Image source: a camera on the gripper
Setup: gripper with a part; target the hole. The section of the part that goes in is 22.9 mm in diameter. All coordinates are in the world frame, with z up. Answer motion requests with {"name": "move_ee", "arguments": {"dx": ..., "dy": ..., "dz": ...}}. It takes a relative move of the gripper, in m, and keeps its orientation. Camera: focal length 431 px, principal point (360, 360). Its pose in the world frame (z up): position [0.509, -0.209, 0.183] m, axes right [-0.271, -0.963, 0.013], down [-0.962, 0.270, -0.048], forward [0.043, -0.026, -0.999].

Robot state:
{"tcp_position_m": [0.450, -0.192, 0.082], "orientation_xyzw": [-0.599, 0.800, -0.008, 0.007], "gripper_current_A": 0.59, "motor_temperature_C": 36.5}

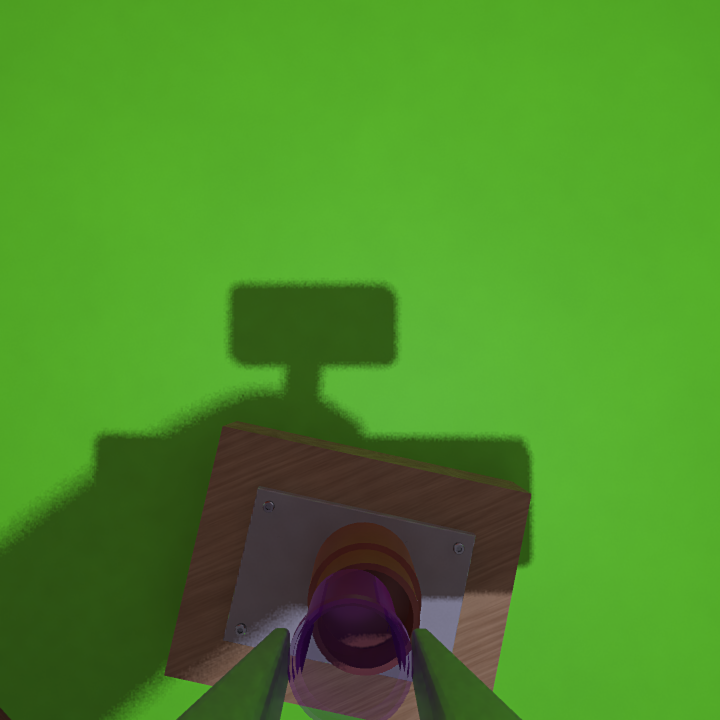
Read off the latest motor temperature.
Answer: 36.5 C
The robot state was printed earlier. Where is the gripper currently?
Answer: [0.450, -0.192, 0.082]
